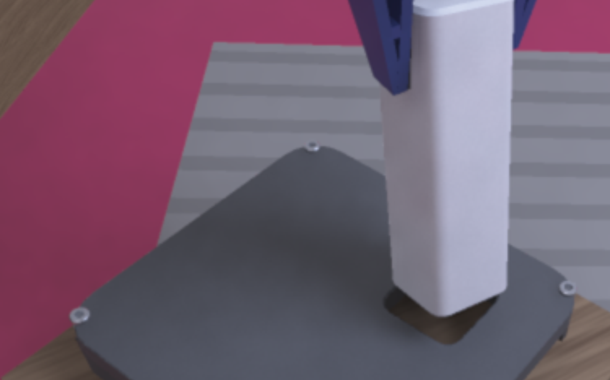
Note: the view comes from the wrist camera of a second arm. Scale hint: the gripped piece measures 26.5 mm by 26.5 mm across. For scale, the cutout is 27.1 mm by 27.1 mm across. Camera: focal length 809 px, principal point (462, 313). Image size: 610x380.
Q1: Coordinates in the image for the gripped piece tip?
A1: (449, 286)
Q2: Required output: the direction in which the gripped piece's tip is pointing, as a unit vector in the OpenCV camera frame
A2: [0.01, 0.81, 0.58]
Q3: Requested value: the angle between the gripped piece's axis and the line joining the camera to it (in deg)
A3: 56
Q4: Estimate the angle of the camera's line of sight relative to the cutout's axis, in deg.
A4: 40
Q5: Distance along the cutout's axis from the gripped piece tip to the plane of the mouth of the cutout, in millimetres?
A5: 7.4 mm
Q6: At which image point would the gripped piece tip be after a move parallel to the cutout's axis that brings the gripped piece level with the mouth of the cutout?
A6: (448, 302)
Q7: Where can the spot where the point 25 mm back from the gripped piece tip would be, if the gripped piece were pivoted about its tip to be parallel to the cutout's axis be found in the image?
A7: (453, 226)
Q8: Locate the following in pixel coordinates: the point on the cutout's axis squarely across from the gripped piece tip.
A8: (442, 282)
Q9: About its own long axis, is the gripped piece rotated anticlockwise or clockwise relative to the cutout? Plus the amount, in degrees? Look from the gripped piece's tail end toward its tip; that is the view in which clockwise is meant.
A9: 18 degrees clockwise
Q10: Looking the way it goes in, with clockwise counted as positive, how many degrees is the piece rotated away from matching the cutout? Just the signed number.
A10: +18
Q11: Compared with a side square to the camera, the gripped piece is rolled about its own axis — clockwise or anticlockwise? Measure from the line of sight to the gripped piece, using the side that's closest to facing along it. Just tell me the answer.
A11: anticlockwise
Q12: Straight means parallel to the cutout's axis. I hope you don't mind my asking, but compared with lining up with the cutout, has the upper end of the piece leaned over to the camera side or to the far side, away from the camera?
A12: Far side
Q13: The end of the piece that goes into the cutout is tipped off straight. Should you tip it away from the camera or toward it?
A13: away
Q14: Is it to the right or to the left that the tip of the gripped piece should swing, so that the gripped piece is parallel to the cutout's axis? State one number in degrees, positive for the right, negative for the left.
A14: -4
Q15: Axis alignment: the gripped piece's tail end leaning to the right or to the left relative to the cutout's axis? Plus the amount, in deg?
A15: 4 degrees left
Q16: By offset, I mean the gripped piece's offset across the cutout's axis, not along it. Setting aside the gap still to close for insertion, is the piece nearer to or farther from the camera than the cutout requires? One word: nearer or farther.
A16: nearer
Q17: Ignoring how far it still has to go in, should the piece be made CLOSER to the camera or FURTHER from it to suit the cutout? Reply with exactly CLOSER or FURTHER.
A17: FURTHER
